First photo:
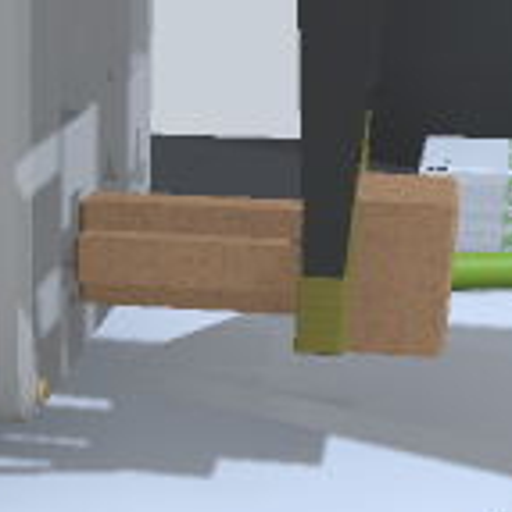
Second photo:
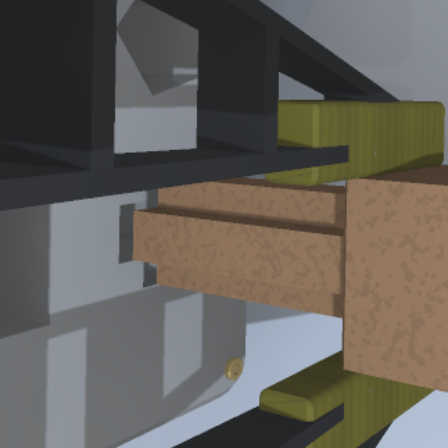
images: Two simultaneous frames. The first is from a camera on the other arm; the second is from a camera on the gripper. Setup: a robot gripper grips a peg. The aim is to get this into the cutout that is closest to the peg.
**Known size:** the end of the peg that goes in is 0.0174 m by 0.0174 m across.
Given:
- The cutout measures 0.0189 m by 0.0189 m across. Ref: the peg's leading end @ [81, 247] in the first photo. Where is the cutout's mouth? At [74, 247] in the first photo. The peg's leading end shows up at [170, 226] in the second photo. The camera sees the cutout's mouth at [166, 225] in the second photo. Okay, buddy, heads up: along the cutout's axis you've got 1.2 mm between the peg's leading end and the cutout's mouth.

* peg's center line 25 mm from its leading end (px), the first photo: [228, 254]
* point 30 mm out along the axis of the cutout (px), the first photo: [250, 256]
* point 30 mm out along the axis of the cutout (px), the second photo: [310, 245]
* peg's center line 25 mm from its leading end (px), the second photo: [289, 242]
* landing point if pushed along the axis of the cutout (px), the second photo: [165, 225]
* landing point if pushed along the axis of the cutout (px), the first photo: [74, 246]

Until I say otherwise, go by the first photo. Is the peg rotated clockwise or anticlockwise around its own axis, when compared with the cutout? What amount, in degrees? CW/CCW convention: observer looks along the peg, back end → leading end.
0°
